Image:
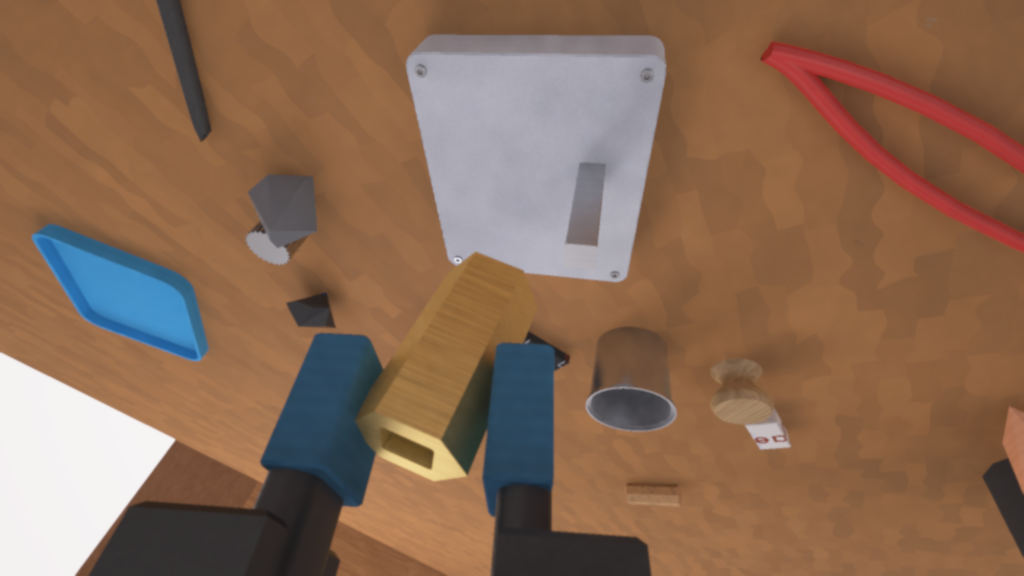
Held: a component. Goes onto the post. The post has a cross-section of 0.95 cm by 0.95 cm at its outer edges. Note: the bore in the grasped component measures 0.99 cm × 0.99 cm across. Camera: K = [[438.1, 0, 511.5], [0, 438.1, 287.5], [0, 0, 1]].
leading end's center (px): (493, 288)
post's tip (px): (580, 256)
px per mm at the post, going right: 3.4
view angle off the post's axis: 43°
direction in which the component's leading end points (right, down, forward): [0.33, -0.67, 0.67]
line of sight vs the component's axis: 50°
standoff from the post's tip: 31.4 mm
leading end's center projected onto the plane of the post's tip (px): (518, 208)
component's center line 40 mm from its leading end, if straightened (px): (440, 456)
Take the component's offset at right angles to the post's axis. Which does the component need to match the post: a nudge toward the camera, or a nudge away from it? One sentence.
It needs a nudge away from the camera.
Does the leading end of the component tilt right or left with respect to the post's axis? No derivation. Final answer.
right
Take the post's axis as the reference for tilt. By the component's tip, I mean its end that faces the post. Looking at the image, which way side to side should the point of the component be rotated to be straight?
Left
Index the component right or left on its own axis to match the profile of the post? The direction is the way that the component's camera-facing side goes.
left
